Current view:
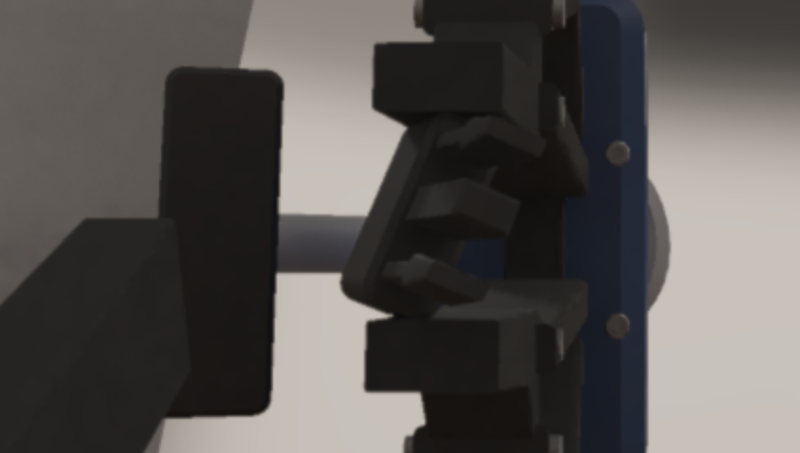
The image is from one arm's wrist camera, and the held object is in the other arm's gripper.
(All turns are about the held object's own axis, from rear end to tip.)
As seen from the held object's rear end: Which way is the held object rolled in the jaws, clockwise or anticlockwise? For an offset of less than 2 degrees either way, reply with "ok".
anticlockwise
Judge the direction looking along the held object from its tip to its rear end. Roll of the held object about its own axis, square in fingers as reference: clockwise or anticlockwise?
clockwise
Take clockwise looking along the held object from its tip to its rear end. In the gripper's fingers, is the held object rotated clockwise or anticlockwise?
clockwise
